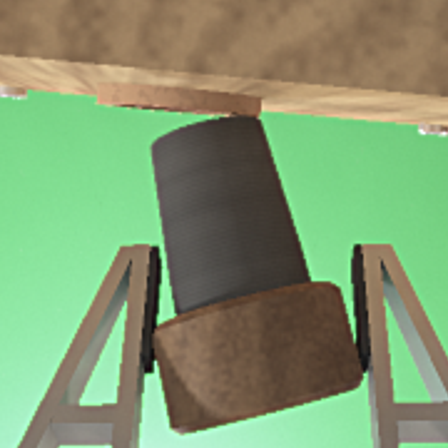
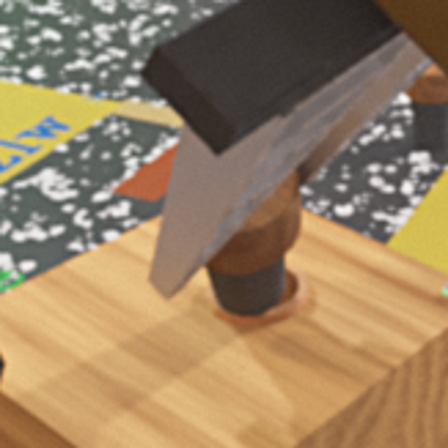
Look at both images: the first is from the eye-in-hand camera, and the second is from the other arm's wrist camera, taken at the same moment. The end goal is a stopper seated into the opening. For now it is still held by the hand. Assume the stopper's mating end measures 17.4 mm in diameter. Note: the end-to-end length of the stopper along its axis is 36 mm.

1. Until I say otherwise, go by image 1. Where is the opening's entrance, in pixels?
[179, 110]

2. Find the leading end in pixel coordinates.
[206, 135]

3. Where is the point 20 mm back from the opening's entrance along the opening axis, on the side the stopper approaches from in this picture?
[165, 260]

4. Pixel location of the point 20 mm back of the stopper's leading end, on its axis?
[240, 284]

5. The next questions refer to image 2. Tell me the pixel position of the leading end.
[249, 285]

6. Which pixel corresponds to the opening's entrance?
[257, 286]

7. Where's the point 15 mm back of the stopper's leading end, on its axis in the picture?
[243, 246]

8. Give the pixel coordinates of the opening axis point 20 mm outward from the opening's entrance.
[251, 207]

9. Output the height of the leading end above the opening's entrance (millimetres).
3.1

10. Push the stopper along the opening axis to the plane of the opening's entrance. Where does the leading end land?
[250, 297]

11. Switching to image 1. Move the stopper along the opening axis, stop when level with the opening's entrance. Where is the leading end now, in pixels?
[208, 112]

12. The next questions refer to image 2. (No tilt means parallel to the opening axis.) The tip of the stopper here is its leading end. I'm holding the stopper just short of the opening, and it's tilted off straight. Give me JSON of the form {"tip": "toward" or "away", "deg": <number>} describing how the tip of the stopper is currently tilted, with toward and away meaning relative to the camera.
{"tip": "away", "deg": 23}

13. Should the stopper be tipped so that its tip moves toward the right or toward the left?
Its tip should move toward the left.

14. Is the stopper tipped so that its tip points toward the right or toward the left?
Its tip points toward the right.

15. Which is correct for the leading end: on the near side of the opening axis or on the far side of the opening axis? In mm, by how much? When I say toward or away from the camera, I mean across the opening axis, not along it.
3.9 mm to the near side

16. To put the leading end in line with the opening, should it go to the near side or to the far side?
Far side
